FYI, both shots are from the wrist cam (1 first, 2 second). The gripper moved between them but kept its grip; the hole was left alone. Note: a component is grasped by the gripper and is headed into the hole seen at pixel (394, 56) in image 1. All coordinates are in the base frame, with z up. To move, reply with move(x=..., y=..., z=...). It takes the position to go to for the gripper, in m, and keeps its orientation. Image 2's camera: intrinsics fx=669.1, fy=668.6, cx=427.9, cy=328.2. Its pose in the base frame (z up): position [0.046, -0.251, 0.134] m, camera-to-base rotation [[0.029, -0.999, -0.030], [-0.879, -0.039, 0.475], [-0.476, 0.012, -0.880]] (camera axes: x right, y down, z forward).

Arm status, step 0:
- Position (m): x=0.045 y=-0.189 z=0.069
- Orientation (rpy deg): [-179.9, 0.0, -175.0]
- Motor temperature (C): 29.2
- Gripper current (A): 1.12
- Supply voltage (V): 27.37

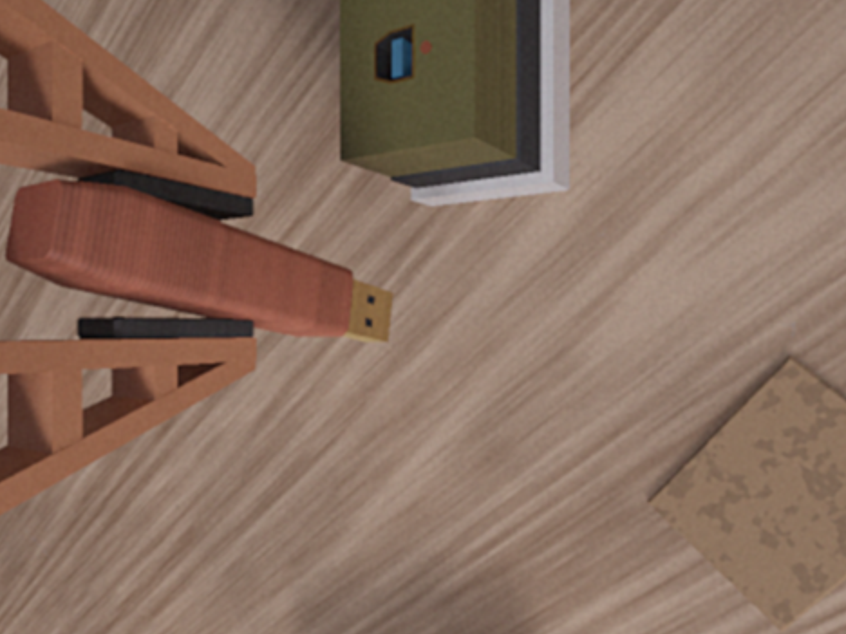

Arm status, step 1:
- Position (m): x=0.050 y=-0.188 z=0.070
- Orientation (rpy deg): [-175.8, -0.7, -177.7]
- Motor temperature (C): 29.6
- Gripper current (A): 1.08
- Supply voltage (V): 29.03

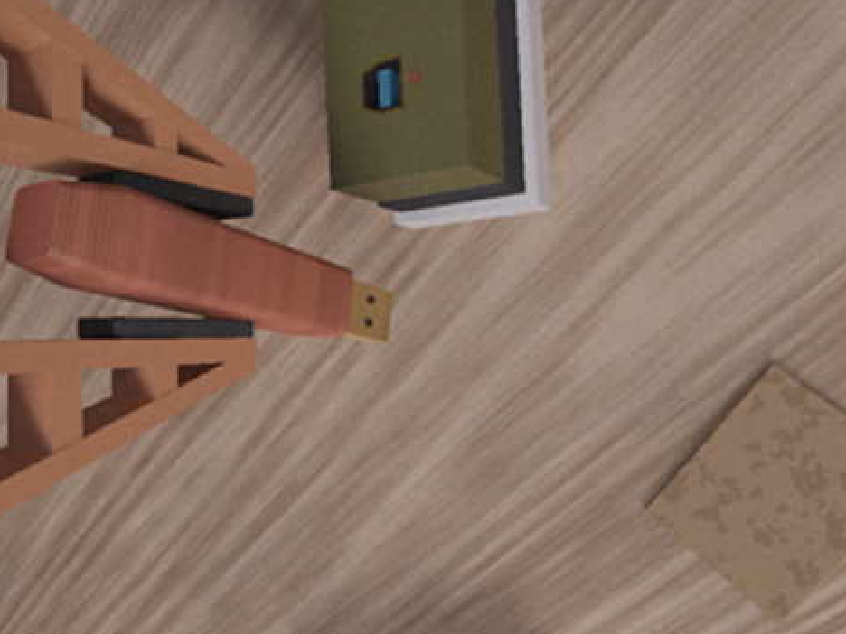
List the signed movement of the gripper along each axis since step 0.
x=0.005 y=0.001 z=0.001
